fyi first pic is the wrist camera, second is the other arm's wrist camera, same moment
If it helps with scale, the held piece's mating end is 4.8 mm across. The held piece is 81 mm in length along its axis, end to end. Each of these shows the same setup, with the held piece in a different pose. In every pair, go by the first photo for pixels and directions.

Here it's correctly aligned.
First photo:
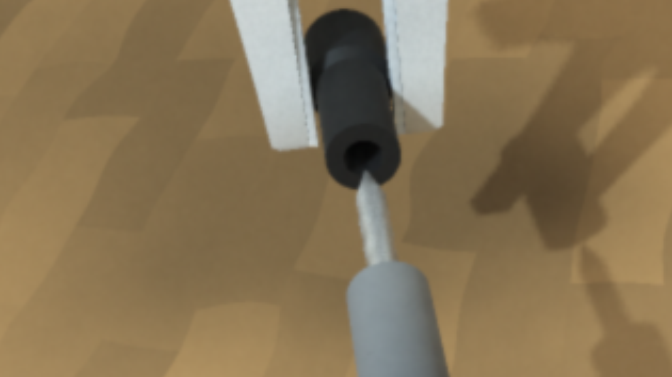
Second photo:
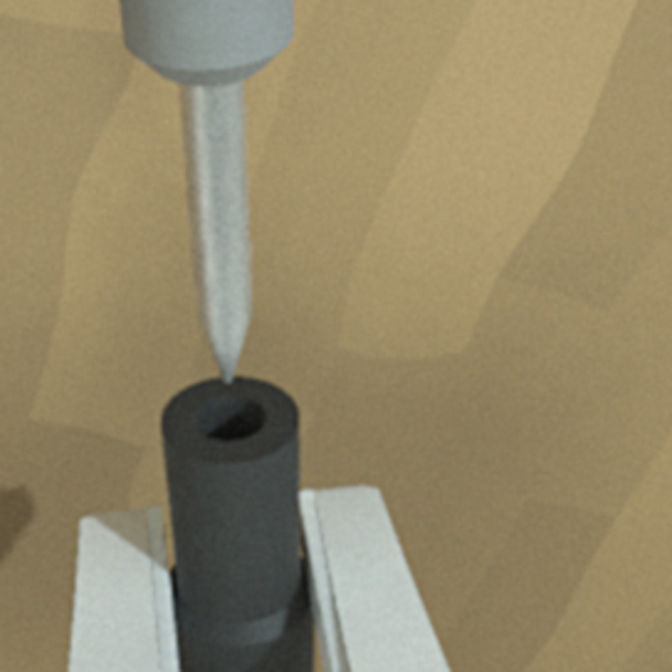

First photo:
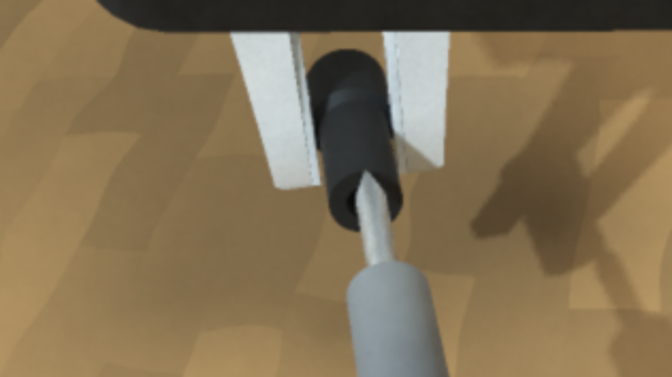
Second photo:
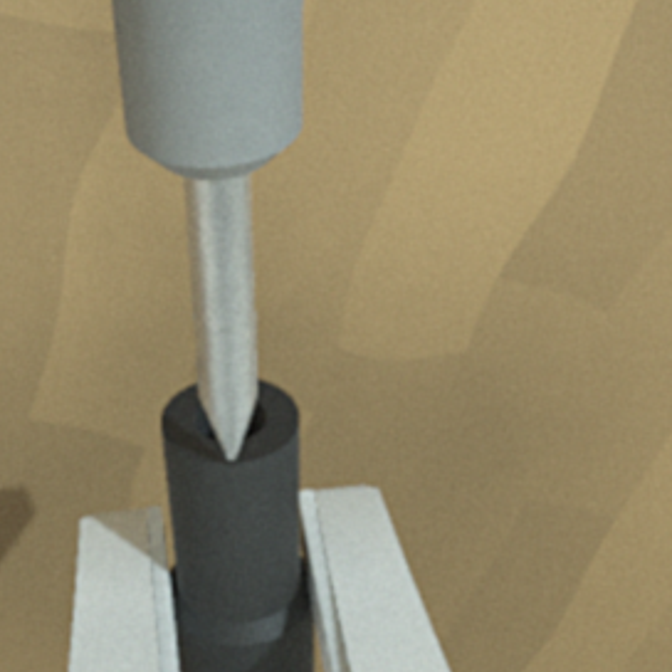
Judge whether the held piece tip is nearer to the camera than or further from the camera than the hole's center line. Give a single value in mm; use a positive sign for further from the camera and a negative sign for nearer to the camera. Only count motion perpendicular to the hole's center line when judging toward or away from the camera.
-6.6
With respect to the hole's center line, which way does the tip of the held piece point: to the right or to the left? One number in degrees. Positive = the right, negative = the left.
0
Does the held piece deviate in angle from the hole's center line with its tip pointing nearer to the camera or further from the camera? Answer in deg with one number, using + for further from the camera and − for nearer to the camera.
1
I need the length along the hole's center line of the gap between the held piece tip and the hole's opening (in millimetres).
1.1 mm

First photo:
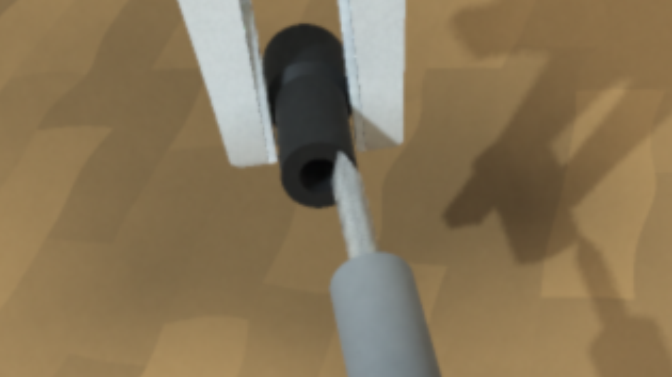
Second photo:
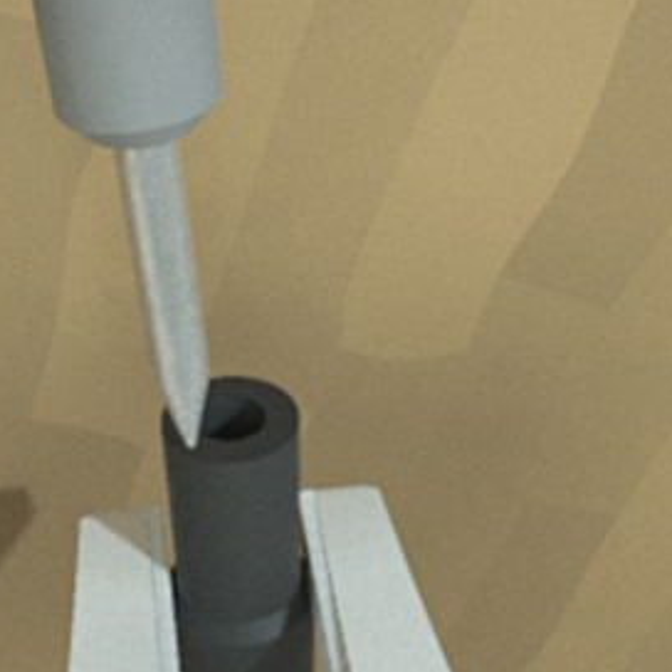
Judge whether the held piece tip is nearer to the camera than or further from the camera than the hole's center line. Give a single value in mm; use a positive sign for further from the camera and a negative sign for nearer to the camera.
-4.6
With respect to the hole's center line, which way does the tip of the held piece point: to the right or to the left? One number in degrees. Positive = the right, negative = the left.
-3
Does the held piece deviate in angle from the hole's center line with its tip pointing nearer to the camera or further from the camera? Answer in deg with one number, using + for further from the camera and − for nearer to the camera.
-4
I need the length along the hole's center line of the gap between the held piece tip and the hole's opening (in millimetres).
1.3 mm
